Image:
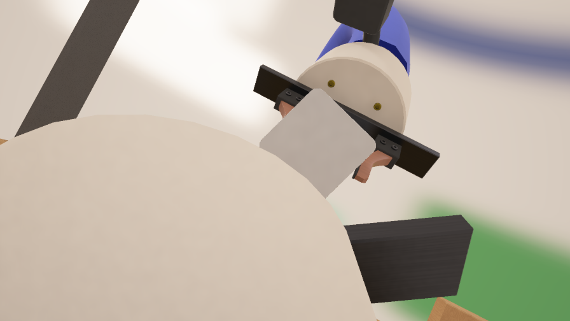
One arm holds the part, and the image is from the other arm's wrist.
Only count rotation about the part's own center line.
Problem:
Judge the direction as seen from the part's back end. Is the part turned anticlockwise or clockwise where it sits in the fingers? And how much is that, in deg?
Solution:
17.4° anticlockwise
